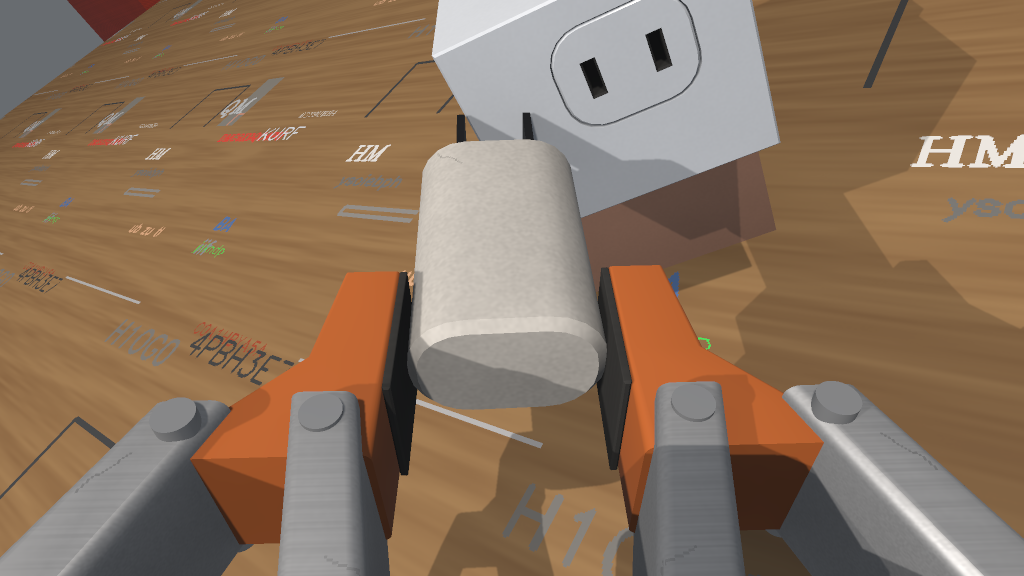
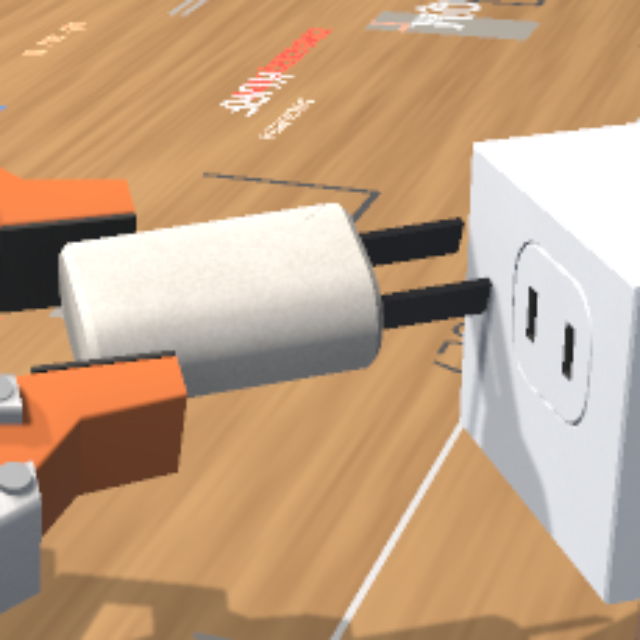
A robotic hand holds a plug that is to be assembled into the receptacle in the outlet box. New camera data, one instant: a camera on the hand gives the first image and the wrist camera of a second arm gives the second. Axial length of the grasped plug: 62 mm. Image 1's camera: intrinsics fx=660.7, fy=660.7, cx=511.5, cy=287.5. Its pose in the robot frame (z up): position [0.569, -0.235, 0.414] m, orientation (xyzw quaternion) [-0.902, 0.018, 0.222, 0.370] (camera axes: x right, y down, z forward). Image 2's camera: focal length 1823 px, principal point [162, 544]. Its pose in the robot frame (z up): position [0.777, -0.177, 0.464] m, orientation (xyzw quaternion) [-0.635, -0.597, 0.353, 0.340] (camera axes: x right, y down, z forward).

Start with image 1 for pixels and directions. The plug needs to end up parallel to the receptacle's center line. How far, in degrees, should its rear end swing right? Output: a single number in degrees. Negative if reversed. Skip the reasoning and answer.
-1
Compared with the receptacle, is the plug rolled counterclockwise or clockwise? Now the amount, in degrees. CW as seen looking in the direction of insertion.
clockwise, 24°
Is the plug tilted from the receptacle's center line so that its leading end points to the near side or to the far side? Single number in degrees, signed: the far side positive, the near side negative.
-2
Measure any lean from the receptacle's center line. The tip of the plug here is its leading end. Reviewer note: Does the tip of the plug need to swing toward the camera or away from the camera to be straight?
The tip needs to swing 2° away from the camera.
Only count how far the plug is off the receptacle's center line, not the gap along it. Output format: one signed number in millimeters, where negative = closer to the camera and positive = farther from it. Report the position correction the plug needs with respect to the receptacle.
-7
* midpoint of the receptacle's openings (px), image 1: [626, 64]
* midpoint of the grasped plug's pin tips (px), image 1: [493, 127]
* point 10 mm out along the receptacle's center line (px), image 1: [635, 89]
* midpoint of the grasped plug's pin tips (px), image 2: [474, 264]
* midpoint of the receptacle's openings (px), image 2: [549, 333]
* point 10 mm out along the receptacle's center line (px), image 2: [481, 342]
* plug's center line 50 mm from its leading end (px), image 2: [153, 316]
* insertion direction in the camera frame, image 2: [0.97, -0.15, 0.17]
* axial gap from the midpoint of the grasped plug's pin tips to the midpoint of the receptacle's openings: 0 mm
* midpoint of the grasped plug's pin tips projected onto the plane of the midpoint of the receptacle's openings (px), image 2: [476, 264]
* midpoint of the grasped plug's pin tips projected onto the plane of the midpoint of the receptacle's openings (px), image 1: [493, 126]
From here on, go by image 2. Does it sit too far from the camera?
Yes.
